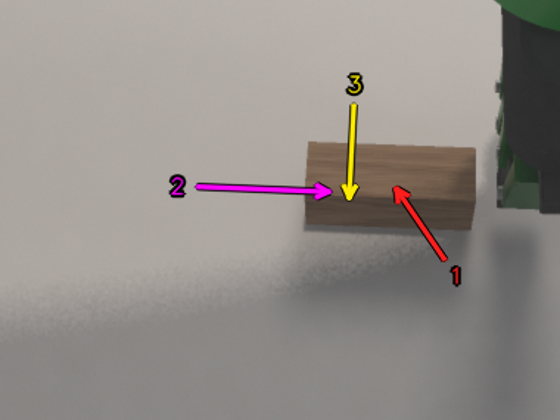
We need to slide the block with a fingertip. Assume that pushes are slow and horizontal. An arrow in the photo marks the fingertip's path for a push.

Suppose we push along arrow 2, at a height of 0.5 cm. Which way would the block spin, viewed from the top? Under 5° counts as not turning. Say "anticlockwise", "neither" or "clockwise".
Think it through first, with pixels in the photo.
The push goes from (197, 186) to (328, 191).
In the photo, it goes mostly right.
The center of mass is at (389, 186). Projected to the push's height, it's at (389, 194).
The push's line passes through the center of mass.
Pushing right, through the center of mass, slides it with almost no turn.
Answer: neither
